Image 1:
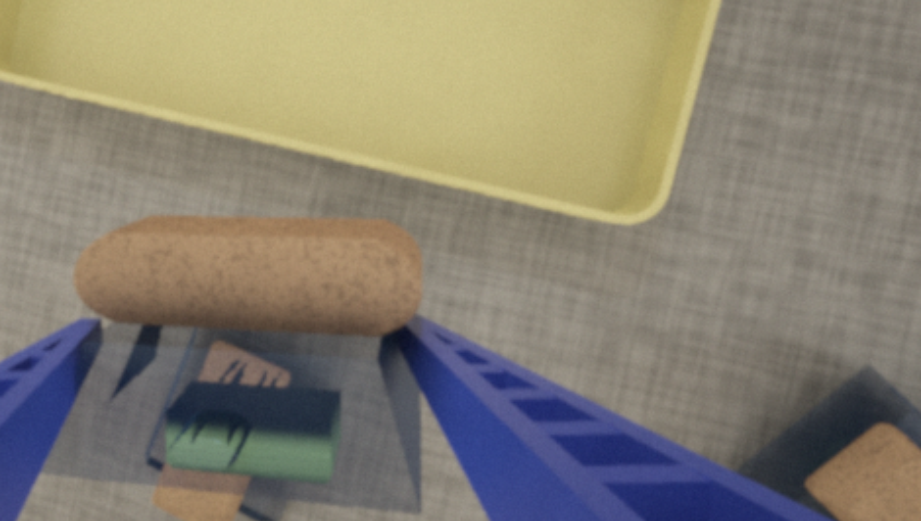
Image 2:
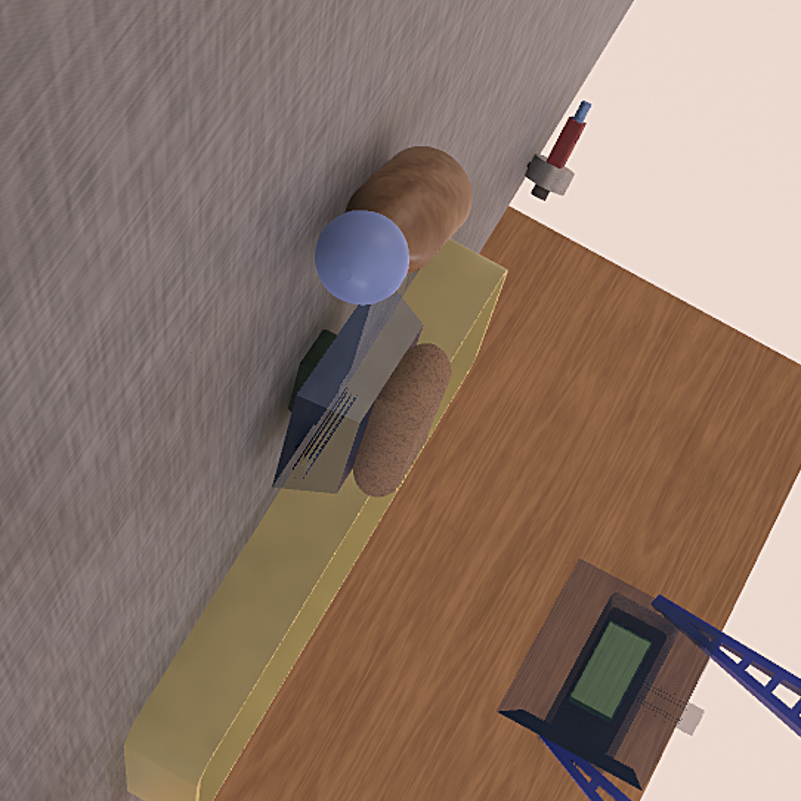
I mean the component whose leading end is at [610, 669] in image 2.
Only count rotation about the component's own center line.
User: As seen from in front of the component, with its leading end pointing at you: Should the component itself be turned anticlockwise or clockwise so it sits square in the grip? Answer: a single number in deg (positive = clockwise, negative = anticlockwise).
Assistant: 13
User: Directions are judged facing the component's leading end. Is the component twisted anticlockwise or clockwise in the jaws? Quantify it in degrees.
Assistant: anticlockwise, 13°
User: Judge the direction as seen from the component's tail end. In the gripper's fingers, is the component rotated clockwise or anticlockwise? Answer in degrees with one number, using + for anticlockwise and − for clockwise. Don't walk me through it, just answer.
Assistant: -13
